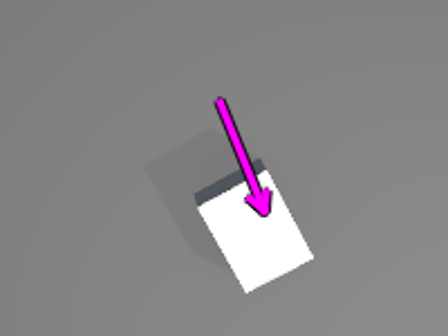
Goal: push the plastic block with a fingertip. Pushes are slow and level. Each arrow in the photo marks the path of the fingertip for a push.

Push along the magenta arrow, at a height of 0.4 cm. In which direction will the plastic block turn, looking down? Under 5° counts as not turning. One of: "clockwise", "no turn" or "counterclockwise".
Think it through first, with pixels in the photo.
The push goes from [219, 101] to [264, 211].
In the photo, it goes mostly down.
The center of mass is at [253, 225].
The push's line passes right of the center of mass.
Pushing down, right of the center of mass, turns it clockwise.
Answer: clockwise
